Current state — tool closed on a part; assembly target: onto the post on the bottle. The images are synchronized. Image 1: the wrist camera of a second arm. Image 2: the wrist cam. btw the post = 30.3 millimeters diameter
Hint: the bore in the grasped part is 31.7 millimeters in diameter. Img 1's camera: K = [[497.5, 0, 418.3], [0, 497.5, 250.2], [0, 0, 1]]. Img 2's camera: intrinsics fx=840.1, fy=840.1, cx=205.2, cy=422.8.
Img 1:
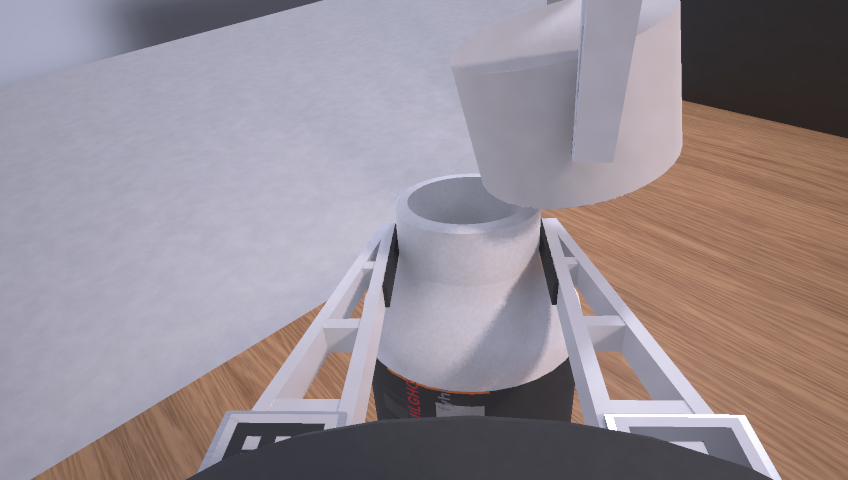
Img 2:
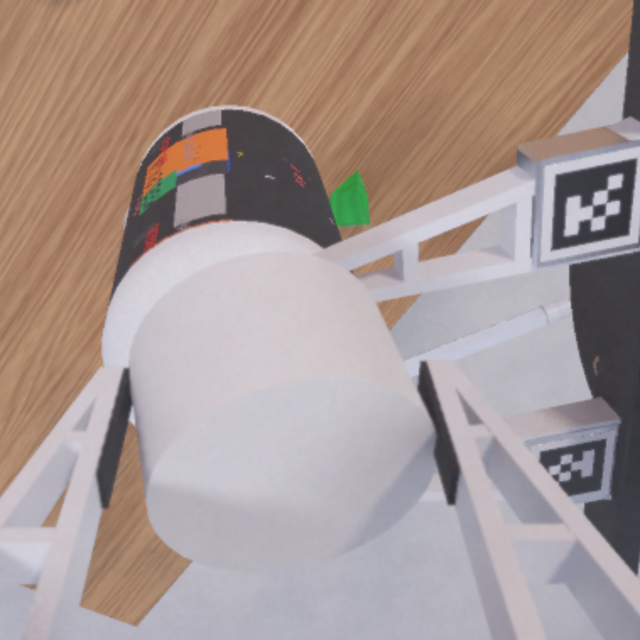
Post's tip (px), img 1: (466, 198)
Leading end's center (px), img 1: (574, 156)
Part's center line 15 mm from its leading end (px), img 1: (563, 77)
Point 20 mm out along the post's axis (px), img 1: (464, 100)
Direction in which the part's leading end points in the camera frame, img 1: [0.30, 0.78, 0.54]
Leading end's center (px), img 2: (255, 357)
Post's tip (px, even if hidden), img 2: (240, 438)
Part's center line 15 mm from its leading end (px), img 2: (278, 436)
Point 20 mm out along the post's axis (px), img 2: (244, 520)
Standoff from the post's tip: 9.8 mm
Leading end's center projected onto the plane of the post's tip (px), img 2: (252, 324)
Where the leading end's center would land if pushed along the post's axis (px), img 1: (570, 204)
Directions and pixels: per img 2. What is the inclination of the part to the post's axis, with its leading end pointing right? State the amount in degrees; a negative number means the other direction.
-8
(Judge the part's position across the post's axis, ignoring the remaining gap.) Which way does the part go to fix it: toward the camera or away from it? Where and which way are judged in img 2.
Away from the camera, 20.6 mm.
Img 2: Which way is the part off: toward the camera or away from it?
Toward the camera, 20.6 mm.
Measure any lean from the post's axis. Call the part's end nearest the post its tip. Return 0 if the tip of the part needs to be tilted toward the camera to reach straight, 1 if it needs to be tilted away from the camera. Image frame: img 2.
1
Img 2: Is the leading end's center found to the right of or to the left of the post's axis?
Right
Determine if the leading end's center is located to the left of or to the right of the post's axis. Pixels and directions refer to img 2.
Right
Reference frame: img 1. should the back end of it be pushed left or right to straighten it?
right
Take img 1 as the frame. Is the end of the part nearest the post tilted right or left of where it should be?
right
